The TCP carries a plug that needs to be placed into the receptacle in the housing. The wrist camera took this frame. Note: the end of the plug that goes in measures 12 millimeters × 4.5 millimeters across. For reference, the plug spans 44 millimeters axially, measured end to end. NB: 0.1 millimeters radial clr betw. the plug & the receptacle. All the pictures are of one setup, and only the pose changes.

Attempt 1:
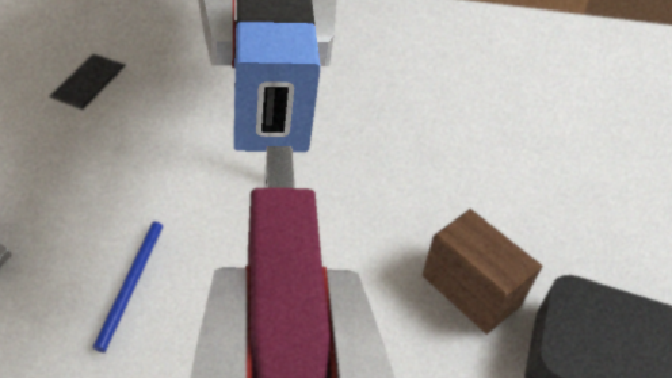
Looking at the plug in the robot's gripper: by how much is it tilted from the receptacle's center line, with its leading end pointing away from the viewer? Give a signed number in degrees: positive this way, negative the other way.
+0.2
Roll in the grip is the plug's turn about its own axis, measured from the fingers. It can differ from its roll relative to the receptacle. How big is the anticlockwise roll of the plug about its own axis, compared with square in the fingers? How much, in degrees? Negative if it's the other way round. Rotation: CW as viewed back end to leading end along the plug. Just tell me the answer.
0.0
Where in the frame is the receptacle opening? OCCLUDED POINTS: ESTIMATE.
[274, 110]

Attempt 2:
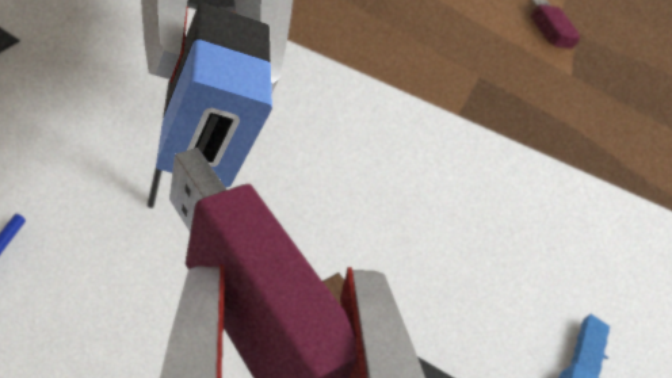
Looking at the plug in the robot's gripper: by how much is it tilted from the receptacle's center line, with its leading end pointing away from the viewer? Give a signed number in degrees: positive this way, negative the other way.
-4.3
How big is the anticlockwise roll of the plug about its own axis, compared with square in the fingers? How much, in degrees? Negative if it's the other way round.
-9.1
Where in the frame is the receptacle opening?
[211, 138]

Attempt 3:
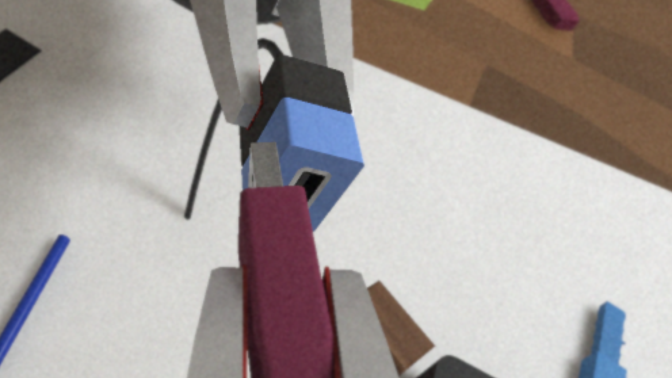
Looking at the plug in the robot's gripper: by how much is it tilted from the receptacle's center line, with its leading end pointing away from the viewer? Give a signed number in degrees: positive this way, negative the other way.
-1.7
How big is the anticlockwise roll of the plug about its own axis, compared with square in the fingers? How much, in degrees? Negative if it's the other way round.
-0.1
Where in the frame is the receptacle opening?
[301, 192]

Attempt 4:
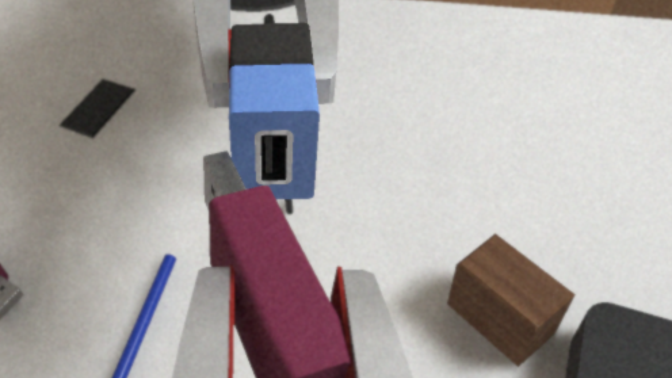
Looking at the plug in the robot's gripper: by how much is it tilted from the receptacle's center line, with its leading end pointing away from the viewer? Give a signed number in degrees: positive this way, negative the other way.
+0.9
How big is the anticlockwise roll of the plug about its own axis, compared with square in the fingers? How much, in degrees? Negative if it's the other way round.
+0.3
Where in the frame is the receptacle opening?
[273, 158]

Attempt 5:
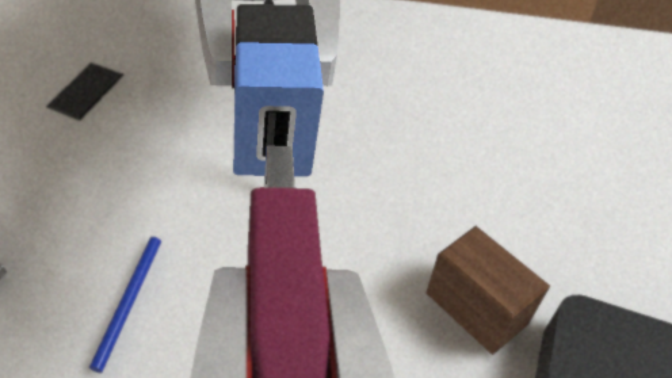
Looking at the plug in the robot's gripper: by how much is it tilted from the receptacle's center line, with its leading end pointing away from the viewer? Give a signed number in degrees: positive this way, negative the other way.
0.0
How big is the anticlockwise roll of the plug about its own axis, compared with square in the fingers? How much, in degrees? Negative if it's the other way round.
0.0
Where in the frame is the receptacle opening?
[275, 134]

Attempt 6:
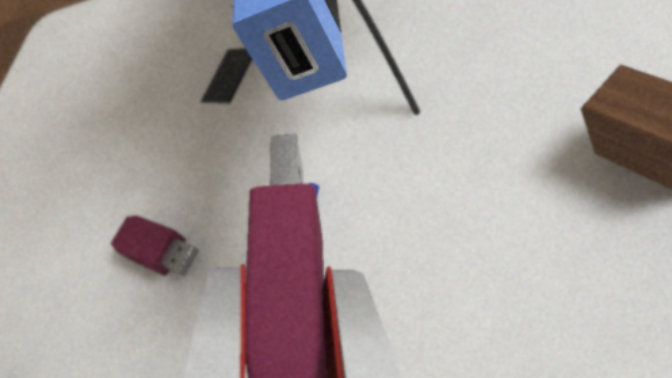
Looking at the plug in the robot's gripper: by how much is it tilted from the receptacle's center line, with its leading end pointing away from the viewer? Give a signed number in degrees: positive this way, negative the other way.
-5.0
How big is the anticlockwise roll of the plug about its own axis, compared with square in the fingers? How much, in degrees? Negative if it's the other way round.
+11.2
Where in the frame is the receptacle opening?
[291, 52]

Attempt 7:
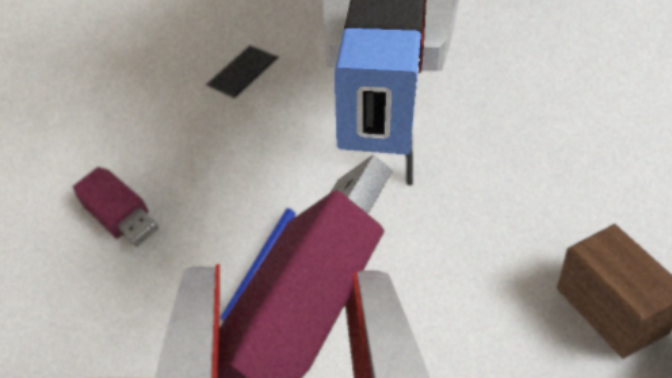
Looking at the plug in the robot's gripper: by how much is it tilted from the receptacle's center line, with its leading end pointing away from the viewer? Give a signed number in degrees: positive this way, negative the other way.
-2.4
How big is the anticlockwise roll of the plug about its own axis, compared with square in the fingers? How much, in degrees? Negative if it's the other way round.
-24.3
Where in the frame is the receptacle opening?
[373, 113]

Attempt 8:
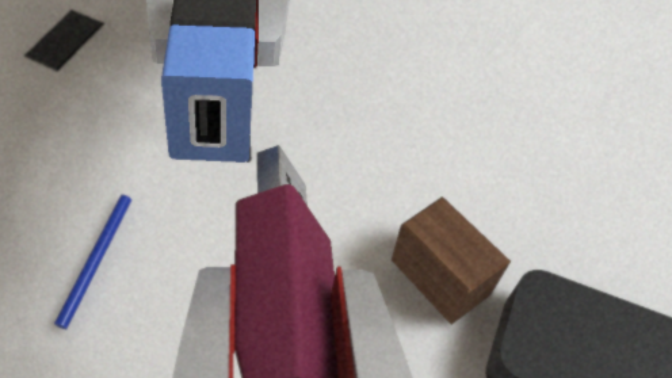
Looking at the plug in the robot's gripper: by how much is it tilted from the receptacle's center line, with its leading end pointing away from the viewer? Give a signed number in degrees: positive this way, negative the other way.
+6.1
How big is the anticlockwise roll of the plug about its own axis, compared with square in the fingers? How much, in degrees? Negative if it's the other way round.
+28.6
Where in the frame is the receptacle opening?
[207, 122]
